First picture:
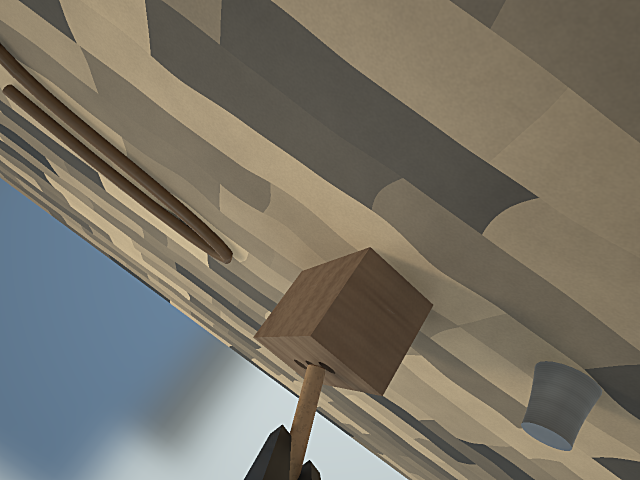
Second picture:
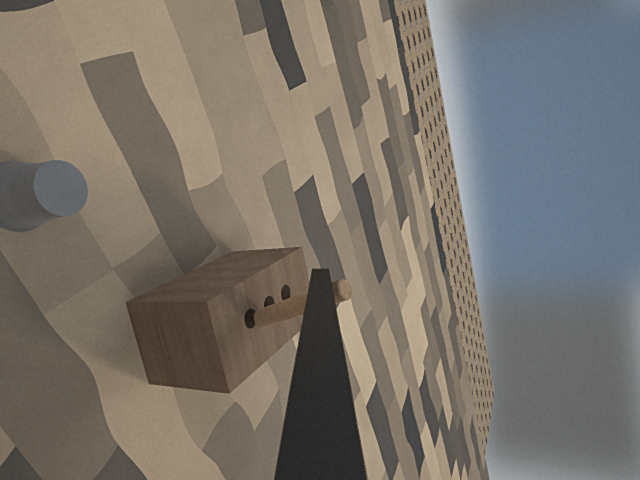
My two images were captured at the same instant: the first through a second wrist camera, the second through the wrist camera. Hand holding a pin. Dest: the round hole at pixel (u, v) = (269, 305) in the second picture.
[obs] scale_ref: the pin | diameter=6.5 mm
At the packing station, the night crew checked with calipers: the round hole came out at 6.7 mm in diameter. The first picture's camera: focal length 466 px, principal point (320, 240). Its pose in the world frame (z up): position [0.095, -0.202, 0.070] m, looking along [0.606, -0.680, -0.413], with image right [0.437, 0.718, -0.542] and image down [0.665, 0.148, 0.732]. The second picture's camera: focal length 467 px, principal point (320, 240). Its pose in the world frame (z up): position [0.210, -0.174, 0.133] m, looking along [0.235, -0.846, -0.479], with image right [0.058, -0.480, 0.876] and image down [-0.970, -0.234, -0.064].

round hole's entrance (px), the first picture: (313, 366)
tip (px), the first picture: (317, 366)
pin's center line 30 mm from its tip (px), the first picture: (293, 460)
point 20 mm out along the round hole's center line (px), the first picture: (281, 415)
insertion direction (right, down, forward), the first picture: [0.54, -0.73, 0.41]
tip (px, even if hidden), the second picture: (260, 318)
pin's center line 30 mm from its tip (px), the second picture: (325, 296)
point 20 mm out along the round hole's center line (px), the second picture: (318, 305)
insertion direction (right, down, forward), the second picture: [-0.88, 0.06, 0.48]
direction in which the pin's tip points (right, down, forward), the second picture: [-0.73, 0.33, 0.60]
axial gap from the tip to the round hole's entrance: 1 mm
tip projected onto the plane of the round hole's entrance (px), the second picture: (257, 318)
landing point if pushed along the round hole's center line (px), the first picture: (318, 364)

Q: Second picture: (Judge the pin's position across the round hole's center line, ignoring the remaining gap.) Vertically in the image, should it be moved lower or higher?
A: Higher

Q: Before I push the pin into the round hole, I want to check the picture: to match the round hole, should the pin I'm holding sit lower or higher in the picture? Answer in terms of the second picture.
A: higher

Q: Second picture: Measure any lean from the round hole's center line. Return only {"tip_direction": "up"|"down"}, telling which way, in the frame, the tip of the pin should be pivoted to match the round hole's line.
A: {"tip_direction": "up"}

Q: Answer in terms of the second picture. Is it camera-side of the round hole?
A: Yes.

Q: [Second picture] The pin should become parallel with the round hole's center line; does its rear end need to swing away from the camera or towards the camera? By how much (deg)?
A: away, 12 degrees

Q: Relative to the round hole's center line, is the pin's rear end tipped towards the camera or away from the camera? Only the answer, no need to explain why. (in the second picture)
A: towards

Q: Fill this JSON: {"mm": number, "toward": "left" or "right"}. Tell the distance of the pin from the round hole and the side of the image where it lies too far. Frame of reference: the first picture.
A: {"mm": 1, "toward": "right"}

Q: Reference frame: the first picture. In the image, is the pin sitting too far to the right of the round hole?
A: Yes
